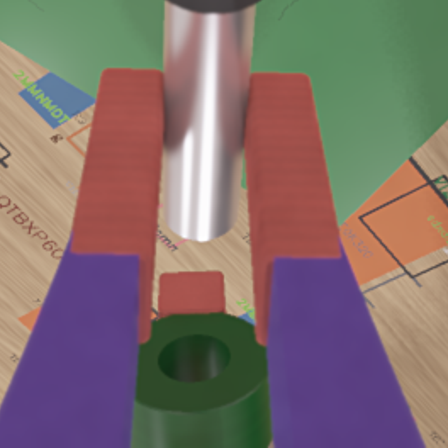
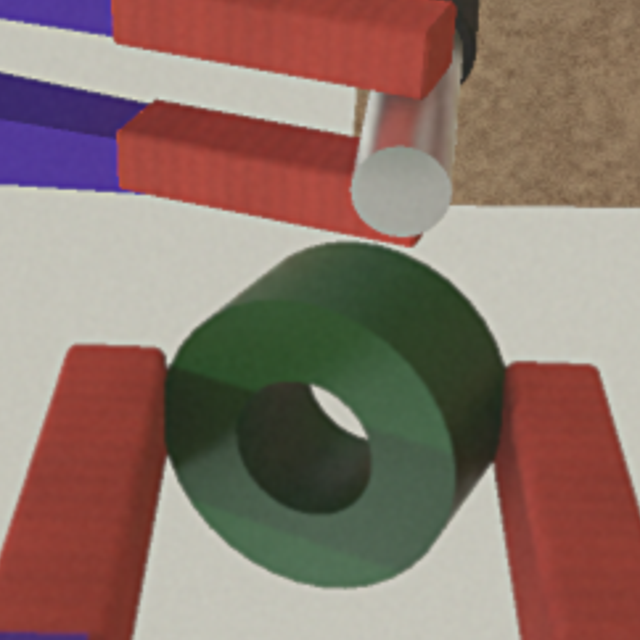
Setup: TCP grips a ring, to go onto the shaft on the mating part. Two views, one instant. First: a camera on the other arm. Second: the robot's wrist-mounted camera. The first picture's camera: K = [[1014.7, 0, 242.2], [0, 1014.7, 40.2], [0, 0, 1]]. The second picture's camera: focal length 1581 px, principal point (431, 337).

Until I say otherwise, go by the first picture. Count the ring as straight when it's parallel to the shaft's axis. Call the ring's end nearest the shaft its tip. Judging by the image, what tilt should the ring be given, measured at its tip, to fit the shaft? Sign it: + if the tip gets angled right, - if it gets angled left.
6°
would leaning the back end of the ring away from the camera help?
yes
